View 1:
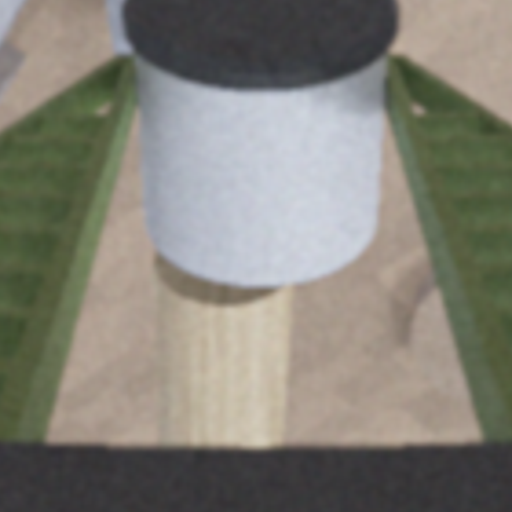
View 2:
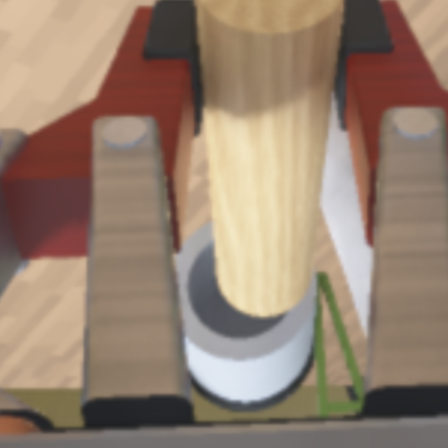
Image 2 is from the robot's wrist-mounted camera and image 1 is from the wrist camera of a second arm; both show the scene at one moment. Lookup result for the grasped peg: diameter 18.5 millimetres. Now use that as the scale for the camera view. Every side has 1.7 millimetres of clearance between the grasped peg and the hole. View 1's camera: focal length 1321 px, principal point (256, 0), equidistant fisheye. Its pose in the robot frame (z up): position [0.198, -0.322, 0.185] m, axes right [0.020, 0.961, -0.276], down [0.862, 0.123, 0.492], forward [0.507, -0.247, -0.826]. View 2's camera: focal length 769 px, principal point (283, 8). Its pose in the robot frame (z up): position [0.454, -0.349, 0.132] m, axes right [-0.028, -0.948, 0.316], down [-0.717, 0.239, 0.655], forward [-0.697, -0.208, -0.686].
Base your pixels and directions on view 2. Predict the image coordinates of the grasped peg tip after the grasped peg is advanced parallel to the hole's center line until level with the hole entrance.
(265, 283)
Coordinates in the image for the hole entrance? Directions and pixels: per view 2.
(241, 282)
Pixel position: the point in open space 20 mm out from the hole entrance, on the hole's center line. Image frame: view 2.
(237, 239)
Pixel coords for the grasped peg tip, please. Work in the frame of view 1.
(223, 259)
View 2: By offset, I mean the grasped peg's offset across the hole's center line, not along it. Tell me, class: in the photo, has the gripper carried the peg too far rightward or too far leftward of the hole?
It has carried it too far rightward.
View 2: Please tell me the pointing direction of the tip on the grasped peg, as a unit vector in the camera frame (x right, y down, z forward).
[-0.03, 0.70, 0.71]
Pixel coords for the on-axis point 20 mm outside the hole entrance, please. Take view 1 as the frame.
(259, 330)
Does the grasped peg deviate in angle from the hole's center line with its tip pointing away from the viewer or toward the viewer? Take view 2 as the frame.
toward
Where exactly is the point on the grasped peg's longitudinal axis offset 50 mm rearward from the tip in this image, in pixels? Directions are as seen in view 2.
(267, 112)
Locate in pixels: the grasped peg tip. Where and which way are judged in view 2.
(264, 268)
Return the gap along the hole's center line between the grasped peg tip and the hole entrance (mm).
7.3 mm
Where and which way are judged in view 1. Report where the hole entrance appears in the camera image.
(260, 213)
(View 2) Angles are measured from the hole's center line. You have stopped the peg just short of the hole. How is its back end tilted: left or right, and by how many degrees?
Right, 2°
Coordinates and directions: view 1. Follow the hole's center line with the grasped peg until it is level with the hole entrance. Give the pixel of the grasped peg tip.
(223, 214)
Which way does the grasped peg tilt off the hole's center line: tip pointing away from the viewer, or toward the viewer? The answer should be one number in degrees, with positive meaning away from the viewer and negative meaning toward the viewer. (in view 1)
-3
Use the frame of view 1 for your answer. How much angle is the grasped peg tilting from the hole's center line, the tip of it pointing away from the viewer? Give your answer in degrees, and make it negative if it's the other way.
-3
